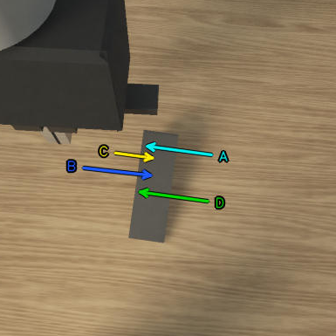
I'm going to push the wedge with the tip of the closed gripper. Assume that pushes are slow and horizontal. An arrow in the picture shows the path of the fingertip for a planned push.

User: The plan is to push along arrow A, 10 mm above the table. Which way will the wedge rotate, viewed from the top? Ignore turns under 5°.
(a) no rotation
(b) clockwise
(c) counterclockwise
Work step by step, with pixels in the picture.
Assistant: The push goes from [211, 154] to [147, 146].
In the picture, it goes mostly left.
The center of mass is at [155, 175].
The push's line passes above the center of mass.
Pushing left, above the center of mass, turns it counterclockwise.
Answer: c
